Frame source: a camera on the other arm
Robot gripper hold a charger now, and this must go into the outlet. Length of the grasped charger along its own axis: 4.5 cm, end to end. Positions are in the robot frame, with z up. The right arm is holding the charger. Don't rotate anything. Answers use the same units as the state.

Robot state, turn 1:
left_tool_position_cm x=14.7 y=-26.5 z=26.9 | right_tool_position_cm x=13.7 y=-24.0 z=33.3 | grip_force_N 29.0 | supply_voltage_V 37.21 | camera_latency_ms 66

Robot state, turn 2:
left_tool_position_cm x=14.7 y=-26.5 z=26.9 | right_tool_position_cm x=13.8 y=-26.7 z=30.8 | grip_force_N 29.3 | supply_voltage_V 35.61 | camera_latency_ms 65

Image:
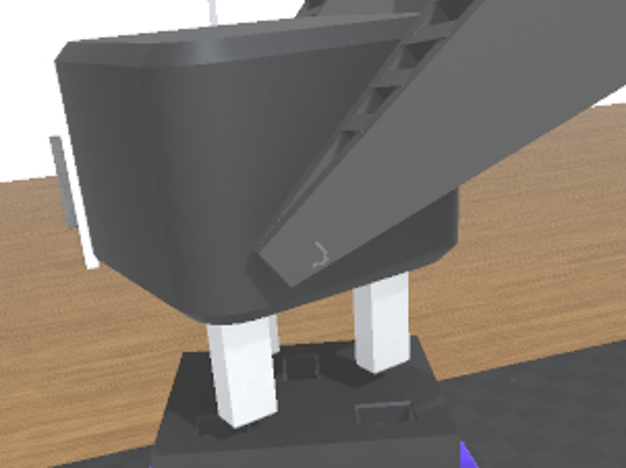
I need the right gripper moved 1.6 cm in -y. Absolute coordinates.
x=13.8 y=-28.3 z=30.8
